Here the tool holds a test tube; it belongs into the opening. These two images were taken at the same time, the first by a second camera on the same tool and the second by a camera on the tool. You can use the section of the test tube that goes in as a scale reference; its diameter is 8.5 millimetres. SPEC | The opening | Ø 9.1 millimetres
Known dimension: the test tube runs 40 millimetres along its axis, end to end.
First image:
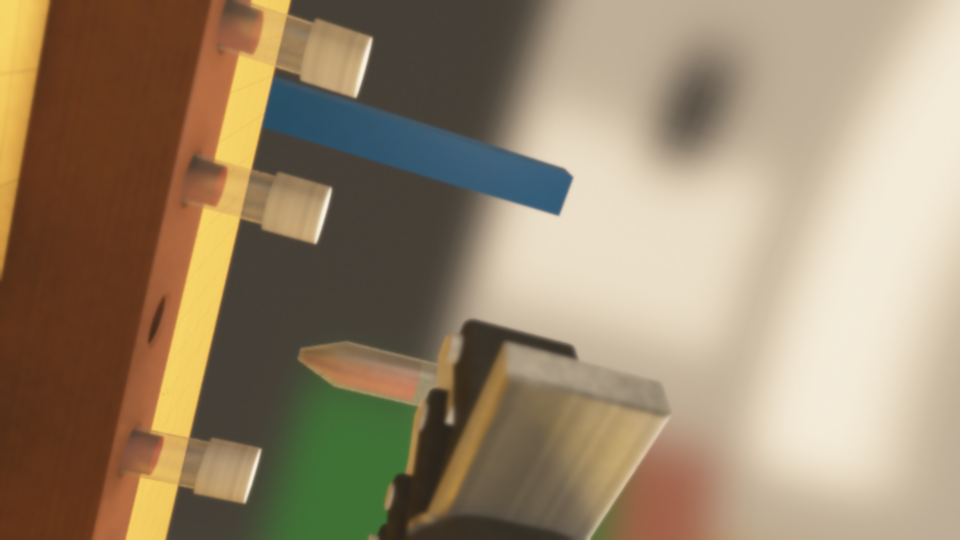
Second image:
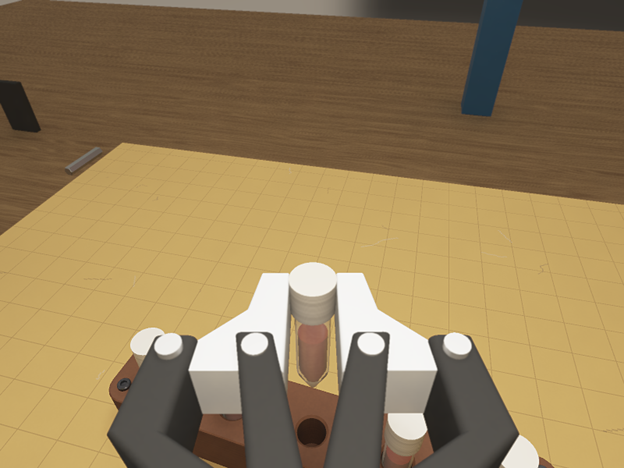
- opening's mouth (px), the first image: (159, 320)
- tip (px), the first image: (299, 353)
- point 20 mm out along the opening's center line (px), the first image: (272, 347)
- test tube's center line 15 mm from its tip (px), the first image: (378, 372)
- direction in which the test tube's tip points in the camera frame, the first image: [-0.95, -0.27, -0.19]
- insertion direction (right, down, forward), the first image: [-0.94, -0.27, -0.19]
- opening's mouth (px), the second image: (311, 431)
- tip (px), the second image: (312, 384)
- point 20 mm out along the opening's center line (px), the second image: (311, 395)
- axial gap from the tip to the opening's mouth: 24.9 mm
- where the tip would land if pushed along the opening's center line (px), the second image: (312, 429)
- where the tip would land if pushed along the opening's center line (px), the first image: (160, 320)
